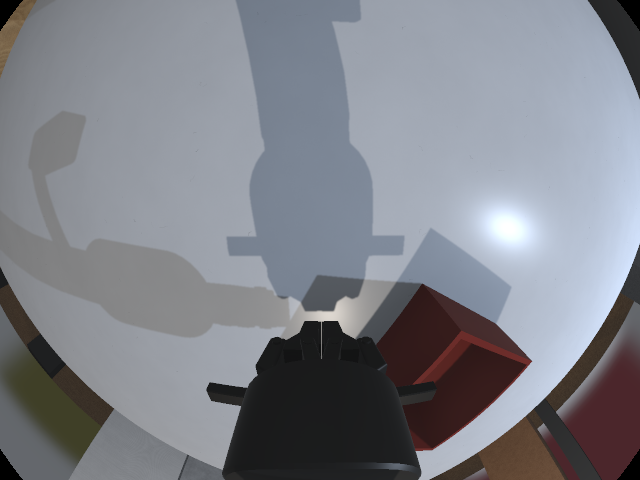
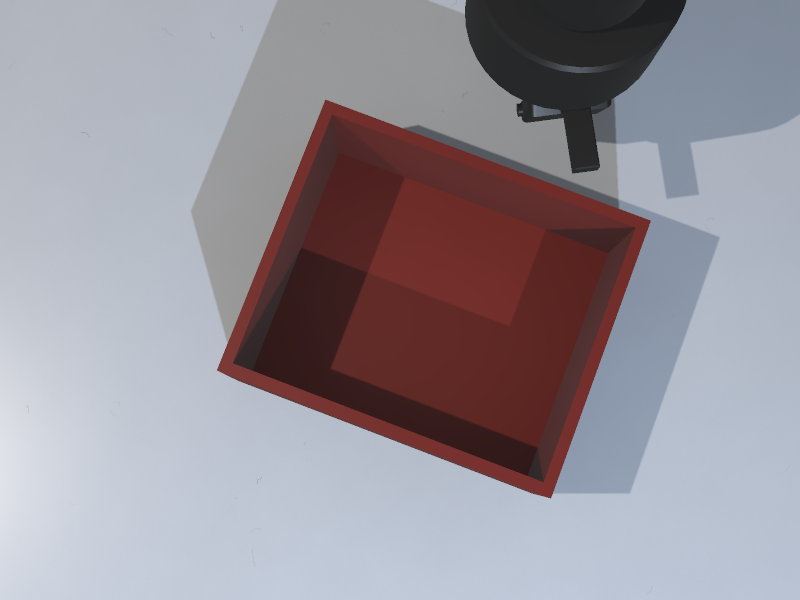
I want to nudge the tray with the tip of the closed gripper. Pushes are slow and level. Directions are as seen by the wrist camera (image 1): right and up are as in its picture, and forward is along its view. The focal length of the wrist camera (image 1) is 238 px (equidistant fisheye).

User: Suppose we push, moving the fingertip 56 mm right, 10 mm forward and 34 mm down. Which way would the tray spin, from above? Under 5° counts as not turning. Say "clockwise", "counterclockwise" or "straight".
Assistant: straight
